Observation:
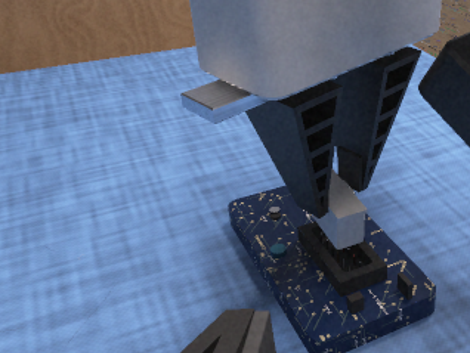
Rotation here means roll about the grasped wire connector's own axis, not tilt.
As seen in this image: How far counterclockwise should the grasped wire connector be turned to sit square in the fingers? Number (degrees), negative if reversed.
+21
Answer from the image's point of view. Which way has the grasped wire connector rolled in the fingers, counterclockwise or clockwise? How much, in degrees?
21° clockwise
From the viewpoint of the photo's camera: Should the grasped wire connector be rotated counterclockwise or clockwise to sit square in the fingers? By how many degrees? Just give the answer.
21° counterclockwise
